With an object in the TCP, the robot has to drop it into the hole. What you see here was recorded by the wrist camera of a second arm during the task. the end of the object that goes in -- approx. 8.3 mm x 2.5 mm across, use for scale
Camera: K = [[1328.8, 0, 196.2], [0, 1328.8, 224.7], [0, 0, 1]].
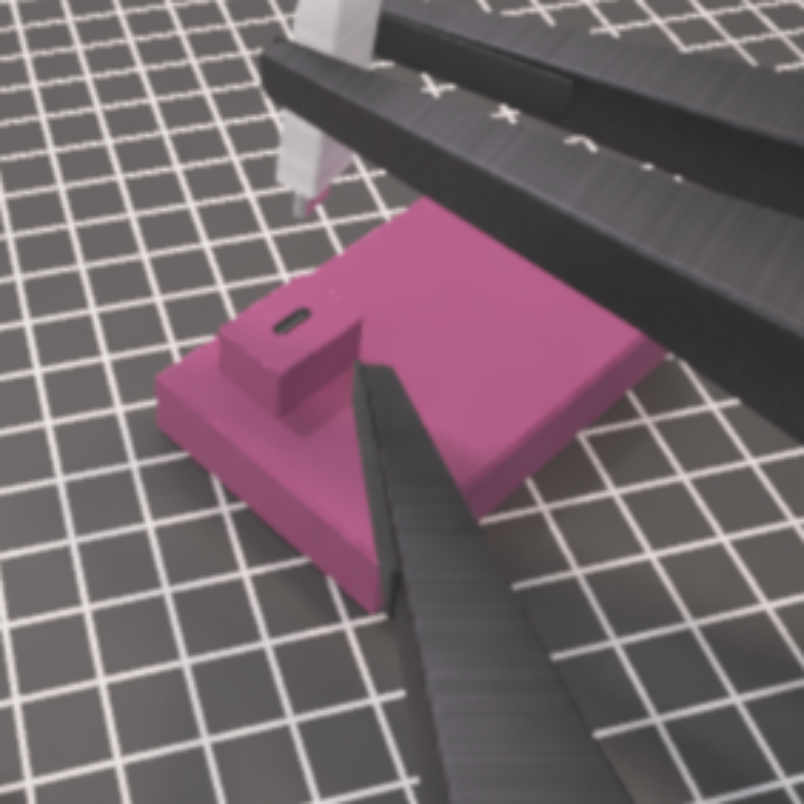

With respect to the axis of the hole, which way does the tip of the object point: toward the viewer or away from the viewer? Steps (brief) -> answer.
If it were straight, the object would be seen about 49° from end-on
It's seen about 48° from end-on
Its rear end leans 49 - 48 = 1° toward the viewer, so its tip points away from the viewer
Final answer: Away
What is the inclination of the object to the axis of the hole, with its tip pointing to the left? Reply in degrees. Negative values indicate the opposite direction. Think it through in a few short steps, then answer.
Tip at x=310, y=204
30 mm back along its center line: x=332, y=52
If it were straight, that would be at x=319, y=48
The difference has a component of 12.8 px to the right
At about 6.9 px/mm, that's 12.8 / 6.9 = 1.9 mm
Its rear end leans asin(1.9 / 30) = 4° that way, so its tip points to the left
Final answer: 4
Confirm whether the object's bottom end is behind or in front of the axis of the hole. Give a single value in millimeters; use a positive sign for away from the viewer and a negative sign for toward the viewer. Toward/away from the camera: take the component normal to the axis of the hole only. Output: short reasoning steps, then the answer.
Tip at x=310, y=204, hole at x=292, y=321
Gap along the axis ≈ 28.8 mm
Pushed straight in, it lands at x=303, y=329
Its miss has a component of 7.3 px toward the viewer
Scale that way ≈ 4.09 px/mm
Offset = 7.3 / 4.09 = 1.8 mm
Final answer: -1.8
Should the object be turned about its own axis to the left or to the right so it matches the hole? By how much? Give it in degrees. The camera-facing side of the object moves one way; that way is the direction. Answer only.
Left, 12°
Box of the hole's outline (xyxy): [271, 306, 312, 335]
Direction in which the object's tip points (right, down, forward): [-0.04, 0.72, 0.69]
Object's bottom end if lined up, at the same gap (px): x=298, y=196
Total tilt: 4°
